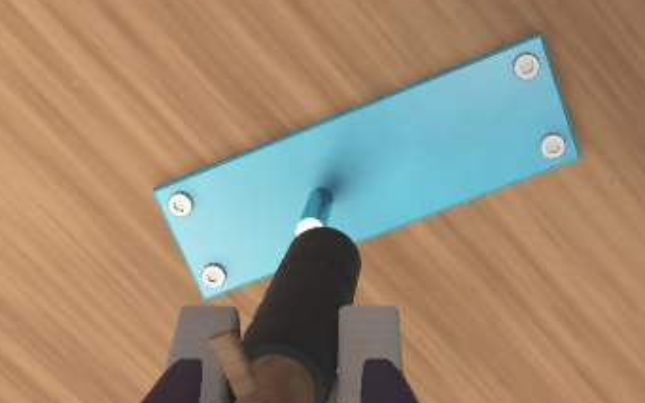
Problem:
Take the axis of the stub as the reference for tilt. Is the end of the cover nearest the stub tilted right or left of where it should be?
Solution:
right
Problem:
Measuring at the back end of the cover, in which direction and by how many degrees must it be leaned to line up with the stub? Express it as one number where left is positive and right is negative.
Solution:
-1.9°
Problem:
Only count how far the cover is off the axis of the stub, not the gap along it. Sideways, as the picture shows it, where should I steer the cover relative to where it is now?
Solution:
Further left
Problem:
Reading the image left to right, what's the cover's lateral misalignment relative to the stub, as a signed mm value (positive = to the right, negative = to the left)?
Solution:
+4 mm
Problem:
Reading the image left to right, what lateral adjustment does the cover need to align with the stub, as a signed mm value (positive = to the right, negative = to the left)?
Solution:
-4 mm
